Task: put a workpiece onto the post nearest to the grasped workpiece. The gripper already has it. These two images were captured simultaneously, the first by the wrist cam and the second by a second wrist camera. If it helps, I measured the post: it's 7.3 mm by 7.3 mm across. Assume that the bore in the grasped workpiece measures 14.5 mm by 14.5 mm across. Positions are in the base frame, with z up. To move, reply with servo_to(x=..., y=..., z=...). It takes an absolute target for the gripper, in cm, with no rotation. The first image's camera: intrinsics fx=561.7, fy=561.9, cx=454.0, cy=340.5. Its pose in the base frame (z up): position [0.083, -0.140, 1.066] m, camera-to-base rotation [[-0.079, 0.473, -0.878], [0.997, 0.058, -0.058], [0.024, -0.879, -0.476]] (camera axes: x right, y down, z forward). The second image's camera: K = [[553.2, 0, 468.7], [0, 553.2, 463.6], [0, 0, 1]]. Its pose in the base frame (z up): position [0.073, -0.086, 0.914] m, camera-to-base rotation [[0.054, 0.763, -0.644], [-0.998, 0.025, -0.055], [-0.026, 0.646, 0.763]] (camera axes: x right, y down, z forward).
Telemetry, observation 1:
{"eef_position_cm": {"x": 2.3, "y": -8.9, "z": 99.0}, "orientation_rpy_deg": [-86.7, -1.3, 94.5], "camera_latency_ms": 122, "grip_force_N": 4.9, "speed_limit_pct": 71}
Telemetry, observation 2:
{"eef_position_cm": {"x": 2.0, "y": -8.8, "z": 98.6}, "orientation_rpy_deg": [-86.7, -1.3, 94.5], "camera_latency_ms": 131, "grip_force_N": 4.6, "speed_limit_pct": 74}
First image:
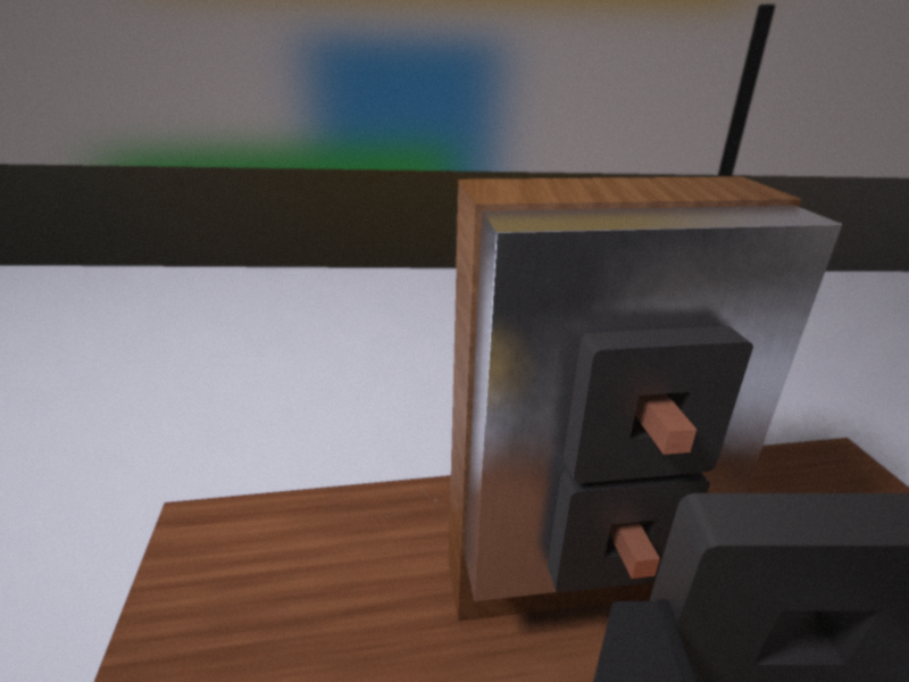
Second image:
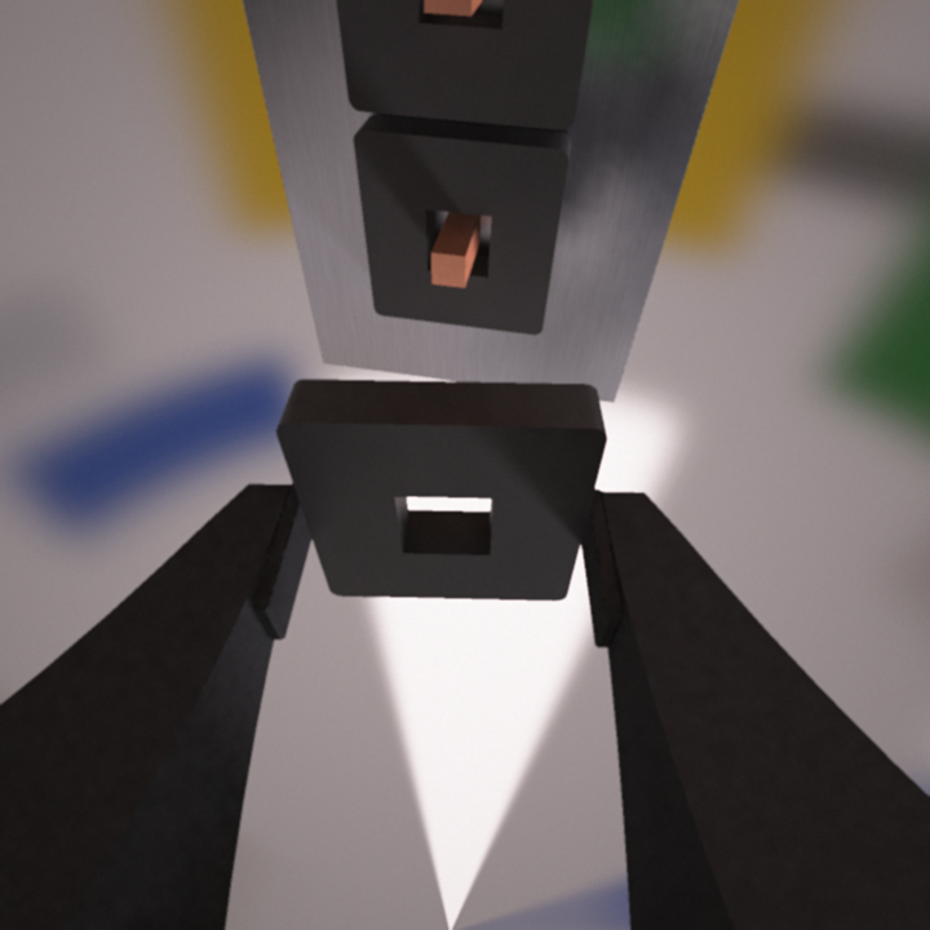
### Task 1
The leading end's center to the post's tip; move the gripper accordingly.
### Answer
servo_to(x=-3.0, y=-9.0, z=97.6)
